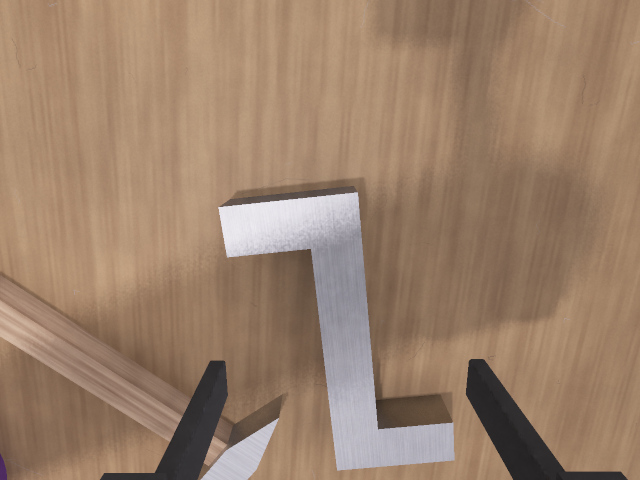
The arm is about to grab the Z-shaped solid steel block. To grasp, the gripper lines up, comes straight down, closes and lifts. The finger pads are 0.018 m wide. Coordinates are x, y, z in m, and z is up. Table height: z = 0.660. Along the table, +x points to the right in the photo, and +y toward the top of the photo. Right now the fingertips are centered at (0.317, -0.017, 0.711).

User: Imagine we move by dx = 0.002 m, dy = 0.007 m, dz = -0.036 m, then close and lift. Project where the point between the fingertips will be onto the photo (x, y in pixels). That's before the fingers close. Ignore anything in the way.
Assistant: (346, 324)

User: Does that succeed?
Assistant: Yes
